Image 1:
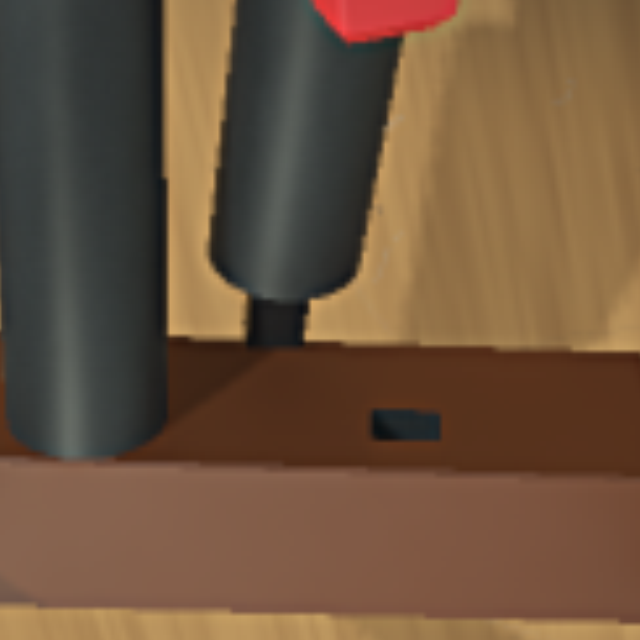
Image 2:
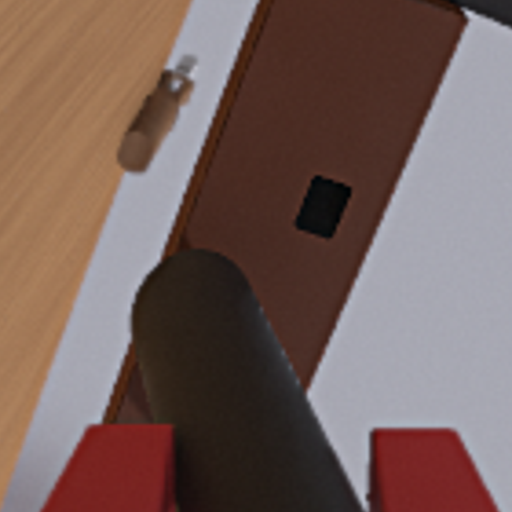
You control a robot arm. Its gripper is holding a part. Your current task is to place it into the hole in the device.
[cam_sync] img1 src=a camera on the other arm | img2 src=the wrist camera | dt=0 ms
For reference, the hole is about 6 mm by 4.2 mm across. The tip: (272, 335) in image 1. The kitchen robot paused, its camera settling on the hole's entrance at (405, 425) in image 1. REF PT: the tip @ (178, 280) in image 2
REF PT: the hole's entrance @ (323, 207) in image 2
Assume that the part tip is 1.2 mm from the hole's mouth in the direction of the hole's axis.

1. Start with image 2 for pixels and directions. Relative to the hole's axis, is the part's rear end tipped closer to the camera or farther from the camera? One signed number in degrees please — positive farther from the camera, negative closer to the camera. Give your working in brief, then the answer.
If it were straight, the part would be seen about 23° from end-on
It's seen about 22° from end-on
Its rear end leans 23 - 22 = 1° closer to the camera, so its tip points farther from the camera
So: -1

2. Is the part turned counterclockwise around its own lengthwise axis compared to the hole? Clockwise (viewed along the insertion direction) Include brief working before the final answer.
Across its tip, its midline runs from (161, 278) to (195, 282)
Matched to the hole, that would run from (162, 276) to (194, 285)
So it's rolled about 9° counterclockwise
So: yes

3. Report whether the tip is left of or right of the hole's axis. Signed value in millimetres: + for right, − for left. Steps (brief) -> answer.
Tip at (178, 280), hole at (323, 207)
Gap along the axis ≈ 1.2 mm
Pushed straight in, it lands at (179, 276)
Its miss has a component of 143.6 px left
Scale that way ≈ 10.03 px/mm
Offset = 143.6 / 10.03 = 14.3 mm
So: -14.3

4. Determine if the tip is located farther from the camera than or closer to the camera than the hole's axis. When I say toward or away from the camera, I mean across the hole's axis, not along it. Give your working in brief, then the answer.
Image 2: tip at (178, 280), hole at (323, 207)
Image 1: tip at (272, 335), hole at (405, 425)
Let g be the gap along the axis, d the offset away from image 2's camera, and s the offset to the right in image 2
s ≈ -14.3 mm
In image 2 it looks 5.3 mm out along the axis: 0.34 g + 0.93 d + 0.14 s = 5.3
In image 1 it looks 7.0 mm out along the axis: 0.79 g - 0.26 d - 0.56 s = 7.0
Solving: g = 1.2 mm, d = 7.4 mm
So: farther

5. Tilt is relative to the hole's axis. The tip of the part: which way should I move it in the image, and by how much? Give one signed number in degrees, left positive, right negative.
-10°

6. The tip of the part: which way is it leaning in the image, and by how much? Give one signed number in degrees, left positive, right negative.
10°
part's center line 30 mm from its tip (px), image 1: (312, 66)
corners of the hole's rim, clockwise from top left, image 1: (370, 408), (439, 411), (441, 442), (370, 439)
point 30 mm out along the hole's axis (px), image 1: (429, 113)
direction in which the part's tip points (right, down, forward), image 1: [-0.15, 0.80, 0.58]
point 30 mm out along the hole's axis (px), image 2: (339, 333)
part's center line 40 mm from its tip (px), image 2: (249, 465)
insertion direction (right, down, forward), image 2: [-0.03, -0.48, 0.88]
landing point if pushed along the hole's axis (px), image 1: (272, 345)

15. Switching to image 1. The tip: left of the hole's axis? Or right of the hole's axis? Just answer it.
left

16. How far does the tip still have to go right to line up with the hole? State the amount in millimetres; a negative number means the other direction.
12.2
